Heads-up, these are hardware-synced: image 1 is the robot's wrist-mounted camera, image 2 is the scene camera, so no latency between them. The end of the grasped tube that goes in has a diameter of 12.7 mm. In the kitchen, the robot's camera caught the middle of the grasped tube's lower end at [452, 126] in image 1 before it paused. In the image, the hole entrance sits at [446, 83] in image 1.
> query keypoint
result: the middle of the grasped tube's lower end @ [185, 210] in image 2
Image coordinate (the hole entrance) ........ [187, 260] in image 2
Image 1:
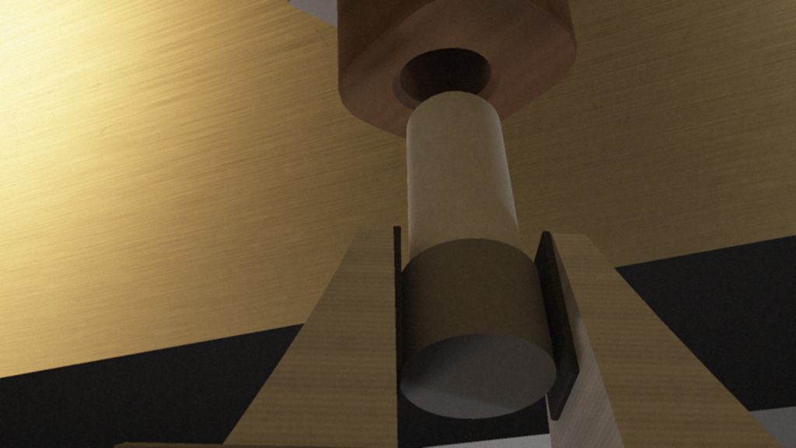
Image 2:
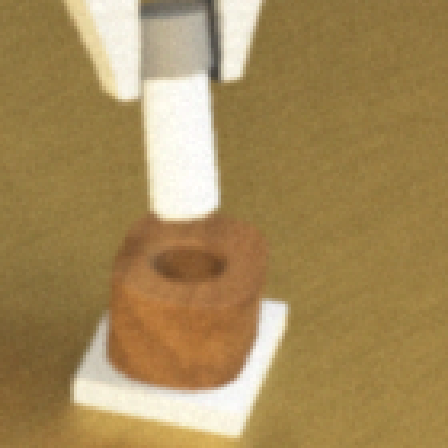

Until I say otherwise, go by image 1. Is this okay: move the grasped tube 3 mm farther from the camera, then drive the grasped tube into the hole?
No. Swing the grasped tube's tail end 18° farther from the camera, pivoting on its tip. Then make that move, and guide it straight in.
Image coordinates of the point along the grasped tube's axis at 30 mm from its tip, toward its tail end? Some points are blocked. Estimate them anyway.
[469, 301]
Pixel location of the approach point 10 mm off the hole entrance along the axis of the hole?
[451, 141]
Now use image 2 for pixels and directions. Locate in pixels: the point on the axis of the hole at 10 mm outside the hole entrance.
[192, 217]
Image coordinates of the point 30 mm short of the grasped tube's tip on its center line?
[172, 58]
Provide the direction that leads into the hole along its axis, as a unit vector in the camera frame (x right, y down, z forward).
[-0.01, 0.76, 0.65]
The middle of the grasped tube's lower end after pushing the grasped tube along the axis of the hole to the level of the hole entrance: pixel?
[181, 251]
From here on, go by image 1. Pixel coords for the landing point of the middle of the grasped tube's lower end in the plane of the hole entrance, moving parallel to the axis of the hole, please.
[447, 69]
